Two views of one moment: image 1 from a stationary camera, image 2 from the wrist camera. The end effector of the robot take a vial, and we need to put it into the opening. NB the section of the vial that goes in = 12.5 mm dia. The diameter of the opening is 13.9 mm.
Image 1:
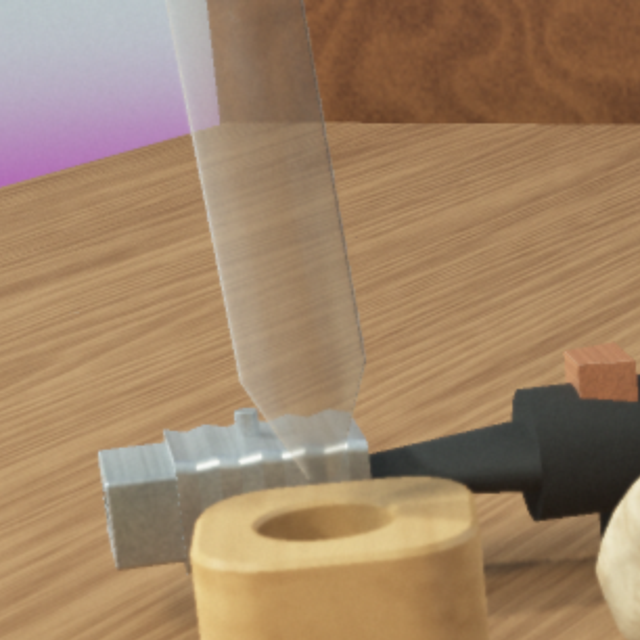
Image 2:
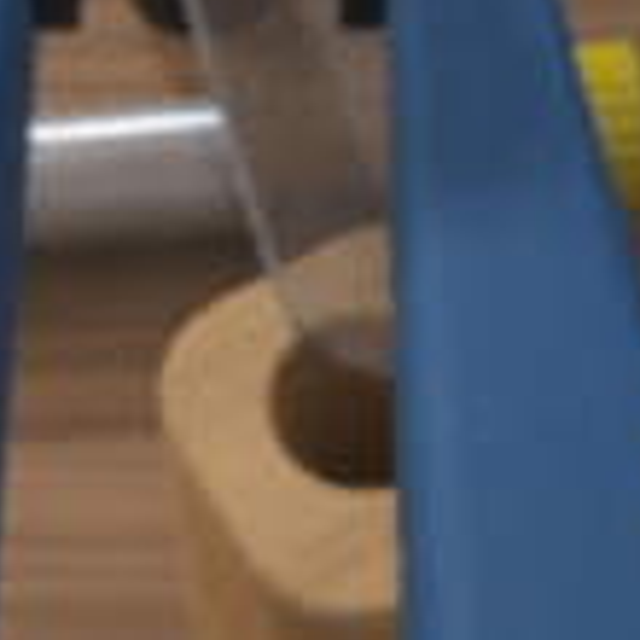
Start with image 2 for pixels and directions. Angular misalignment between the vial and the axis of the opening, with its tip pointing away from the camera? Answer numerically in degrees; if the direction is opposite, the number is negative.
0
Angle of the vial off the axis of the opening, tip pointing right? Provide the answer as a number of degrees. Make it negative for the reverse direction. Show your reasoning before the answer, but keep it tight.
Tip at [386, 359]
30 mm back along its center line: [322, 112]
If it were straight, that would be at [380, 111]
The difference has a component of 58.4 px left
At about 15.6 px/mm, that's 58.4 / 15.6 = 3.7 mm
Its rear end leans asin(3.7 / 30) = 7° that way, so its tip points right
=> 7
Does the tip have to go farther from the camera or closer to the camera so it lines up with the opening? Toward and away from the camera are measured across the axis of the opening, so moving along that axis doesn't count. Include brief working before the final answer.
Image 2: tip at [386, 359], opening at [367, 400]
Image 1: tip at [322, 474], opening at [326, 519]
Let g be the gap along the axis, d the offset away from image 2's camera, and s the offset to the right in image 2
s ≈ 1.4 mm
In image 2 it looks 2.8 mm out along the axis: 0.5 g + 0.87 d - 0.01 s = 2.8
In image 1 it looks 4.5 mm out along the axis: 0.96 g + 0.15 d + 0.23 s = 4.5
Solving: g = 4.2 mm, d = 0.8 mm
=> Closer
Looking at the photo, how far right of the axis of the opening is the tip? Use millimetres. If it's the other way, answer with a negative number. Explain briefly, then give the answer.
Tip at [386, 359], opening at [367, 400]
Gap along the axis ≈ 4.2 mm
Pushed straight in, it lands at [386, 389]
Its miss has a component of 19.8 px right
Scale that way ≈ 13.67 px/mm
Offset = 19.8 / 13.67 = 1.4 mm
=> 1.4
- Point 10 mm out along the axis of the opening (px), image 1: [316, 422]
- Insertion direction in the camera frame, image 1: [0.06, 0.96, 0.28]
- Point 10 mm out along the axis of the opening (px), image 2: [364, 326]
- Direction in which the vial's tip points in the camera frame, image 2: [0.15, 0.72, 0.68]
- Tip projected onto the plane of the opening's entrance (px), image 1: [326, 514]
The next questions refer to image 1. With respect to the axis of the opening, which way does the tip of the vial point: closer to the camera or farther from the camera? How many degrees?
6 deg farther
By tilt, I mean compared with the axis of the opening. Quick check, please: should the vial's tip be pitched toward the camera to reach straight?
Yes
